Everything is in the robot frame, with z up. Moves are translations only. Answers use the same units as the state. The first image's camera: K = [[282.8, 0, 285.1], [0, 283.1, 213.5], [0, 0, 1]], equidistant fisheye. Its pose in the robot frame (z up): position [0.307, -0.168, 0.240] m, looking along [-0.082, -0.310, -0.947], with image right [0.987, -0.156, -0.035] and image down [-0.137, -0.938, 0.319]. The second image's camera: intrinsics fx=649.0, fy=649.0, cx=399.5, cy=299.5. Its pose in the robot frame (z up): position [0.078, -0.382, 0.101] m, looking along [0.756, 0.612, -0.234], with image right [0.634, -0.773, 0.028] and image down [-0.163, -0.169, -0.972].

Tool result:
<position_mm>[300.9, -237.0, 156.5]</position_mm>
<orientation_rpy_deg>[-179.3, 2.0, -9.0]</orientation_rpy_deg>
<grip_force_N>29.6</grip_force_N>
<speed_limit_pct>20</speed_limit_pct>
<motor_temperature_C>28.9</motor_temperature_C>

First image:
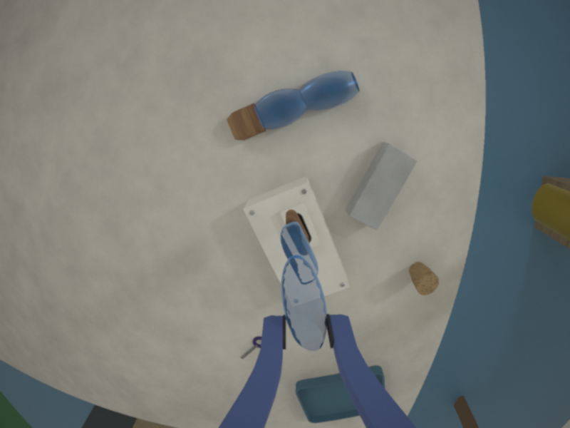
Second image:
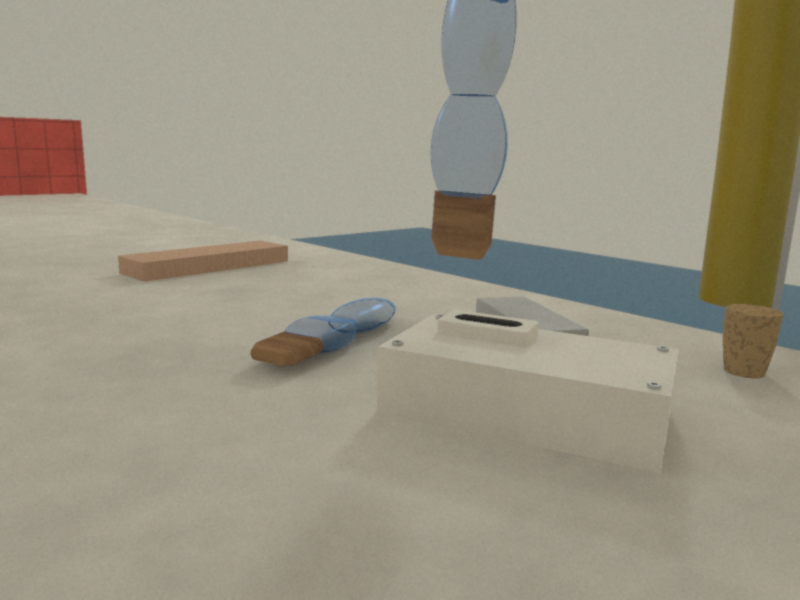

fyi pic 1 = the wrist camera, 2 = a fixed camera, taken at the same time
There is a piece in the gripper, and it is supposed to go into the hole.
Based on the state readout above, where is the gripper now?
[300.9, -237.0, 156.5]
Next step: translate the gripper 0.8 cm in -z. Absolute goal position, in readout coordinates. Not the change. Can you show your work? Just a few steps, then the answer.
Now at [300.9, -237.0, 156.5]
Move by [0.0, 0.0, -8.0]
x: 300.9 + 0.0 = 300.9
y: -237.0 + 0.0 = -237.0
z: 156.5 - 8.0 = 148.5
Answer: [300.9, -237.0, 148.5]
